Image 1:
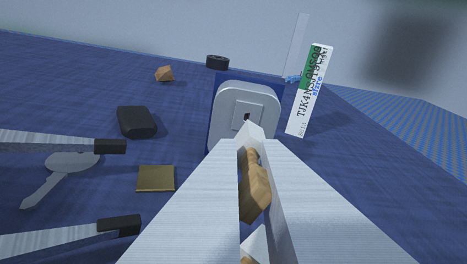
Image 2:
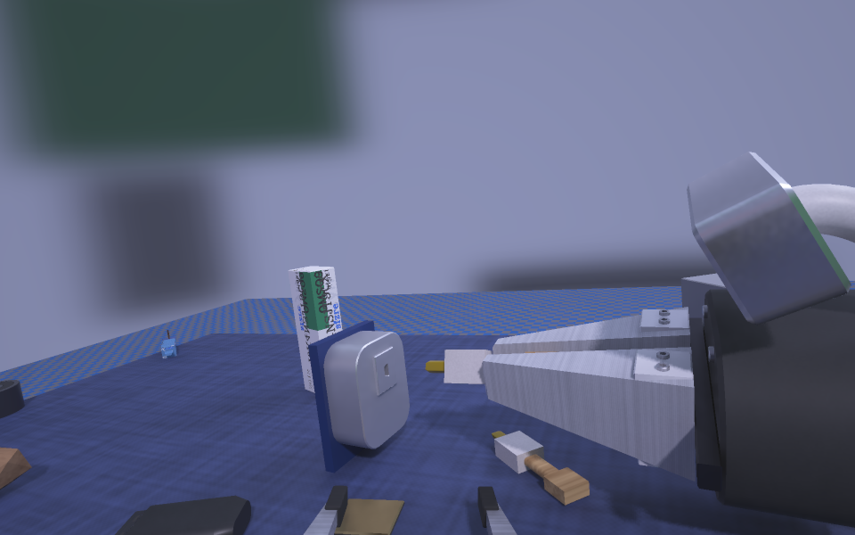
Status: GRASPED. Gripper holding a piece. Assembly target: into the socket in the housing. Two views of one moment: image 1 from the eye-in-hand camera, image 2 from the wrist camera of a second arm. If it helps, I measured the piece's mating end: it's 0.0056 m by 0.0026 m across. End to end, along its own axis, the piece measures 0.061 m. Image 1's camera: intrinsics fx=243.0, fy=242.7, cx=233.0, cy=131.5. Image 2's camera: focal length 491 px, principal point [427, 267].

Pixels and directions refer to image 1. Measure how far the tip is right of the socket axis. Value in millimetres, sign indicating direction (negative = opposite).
-0.8
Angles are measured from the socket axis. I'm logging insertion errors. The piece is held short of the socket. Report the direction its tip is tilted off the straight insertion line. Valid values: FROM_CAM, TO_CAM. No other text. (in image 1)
FROM_CAM
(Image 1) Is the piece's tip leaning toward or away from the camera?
It's leaning away from the camera.
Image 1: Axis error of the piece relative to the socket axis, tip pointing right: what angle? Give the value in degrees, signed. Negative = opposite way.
-1.8
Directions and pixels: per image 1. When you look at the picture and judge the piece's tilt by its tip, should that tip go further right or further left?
The tip should go further right.
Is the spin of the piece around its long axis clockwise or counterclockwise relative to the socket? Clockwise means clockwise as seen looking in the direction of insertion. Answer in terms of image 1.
clockwise
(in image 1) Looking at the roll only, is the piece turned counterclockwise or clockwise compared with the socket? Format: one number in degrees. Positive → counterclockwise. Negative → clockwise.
-22.2
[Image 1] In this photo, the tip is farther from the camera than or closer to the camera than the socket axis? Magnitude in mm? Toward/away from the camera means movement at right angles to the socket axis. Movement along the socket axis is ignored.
closer, 4.6 mm
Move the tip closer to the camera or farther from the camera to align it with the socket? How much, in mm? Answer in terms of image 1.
farther, 4.6 mm
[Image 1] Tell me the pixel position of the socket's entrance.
[246, 117]
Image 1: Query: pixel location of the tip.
[245, 126]
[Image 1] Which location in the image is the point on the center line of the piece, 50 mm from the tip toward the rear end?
[251, 184]
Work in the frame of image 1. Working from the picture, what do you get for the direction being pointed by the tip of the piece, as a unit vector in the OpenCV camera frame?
[0.01, -0.39, 0.92]
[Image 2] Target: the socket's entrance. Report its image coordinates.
[386, 370]
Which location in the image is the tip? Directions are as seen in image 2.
[426, 366]
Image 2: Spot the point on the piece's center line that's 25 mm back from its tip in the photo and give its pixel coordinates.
[476, 367]
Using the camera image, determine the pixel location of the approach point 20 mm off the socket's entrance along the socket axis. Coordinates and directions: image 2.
[422, 373]
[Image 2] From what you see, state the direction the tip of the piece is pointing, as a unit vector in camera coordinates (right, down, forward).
[-0.87, 0.09, 0.48]
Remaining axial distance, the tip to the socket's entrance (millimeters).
24.0 mm
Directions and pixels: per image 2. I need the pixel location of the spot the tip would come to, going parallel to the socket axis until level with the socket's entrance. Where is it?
[383, 363]
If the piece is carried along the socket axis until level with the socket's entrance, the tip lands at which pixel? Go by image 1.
[245, 110]
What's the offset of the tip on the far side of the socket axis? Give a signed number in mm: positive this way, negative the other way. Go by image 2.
-3.3
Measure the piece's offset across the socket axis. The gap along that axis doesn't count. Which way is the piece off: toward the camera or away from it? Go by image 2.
Toward the camera, 3.3 mm.
